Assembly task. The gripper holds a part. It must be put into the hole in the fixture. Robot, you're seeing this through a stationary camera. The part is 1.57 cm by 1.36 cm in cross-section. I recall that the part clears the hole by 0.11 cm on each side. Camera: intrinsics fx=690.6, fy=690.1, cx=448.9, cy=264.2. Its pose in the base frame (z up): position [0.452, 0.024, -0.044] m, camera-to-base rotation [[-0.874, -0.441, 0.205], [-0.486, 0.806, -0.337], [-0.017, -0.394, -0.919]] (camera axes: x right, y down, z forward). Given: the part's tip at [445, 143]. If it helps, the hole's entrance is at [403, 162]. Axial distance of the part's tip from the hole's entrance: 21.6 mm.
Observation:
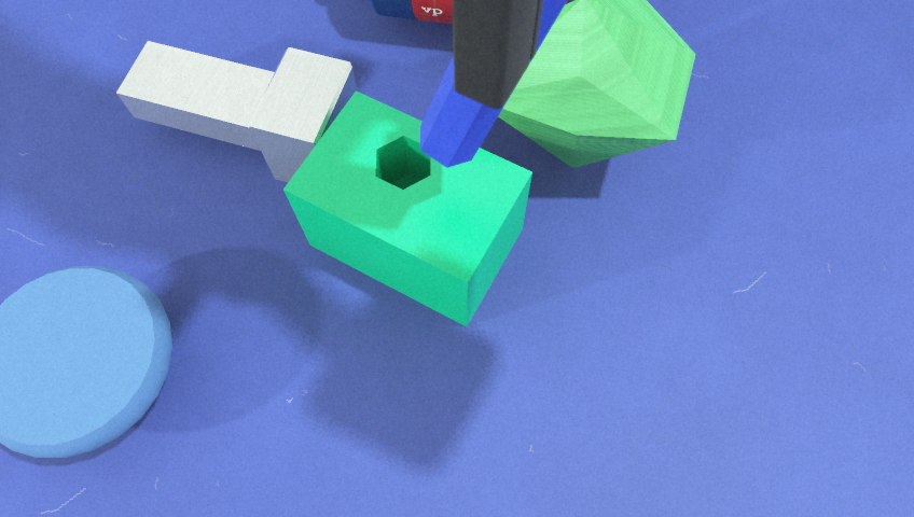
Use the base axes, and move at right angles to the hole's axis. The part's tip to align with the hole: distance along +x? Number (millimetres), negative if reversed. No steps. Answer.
15.0
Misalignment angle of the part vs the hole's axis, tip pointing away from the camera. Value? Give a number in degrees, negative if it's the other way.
-6
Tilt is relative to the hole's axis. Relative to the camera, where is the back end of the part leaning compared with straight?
Away from the camera
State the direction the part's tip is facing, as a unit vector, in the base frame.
[0.25, 0.28, -0.93]
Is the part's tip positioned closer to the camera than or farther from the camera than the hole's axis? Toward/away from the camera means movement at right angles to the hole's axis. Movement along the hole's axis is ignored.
closer
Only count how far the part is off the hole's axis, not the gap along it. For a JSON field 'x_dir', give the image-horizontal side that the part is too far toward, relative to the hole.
right
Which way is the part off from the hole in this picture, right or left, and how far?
Right, 11.9 mm
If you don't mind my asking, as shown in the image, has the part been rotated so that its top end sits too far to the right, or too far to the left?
Its top end sits 21° too far to the right.
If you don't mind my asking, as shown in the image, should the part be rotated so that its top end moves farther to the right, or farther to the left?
Its top end should move 21° farther to the left.
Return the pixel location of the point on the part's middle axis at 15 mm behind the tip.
[466, 103]
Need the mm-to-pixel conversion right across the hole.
3.5
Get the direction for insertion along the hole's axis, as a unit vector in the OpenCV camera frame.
[0.02, 0.39, 0.92]
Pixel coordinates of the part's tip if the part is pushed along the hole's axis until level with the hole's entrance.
[447, 185]
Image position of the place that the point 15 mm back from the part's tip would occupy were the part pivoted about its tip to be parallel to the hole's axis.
[444, 108]
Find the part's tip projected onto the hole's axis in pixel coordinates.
[396, 118]
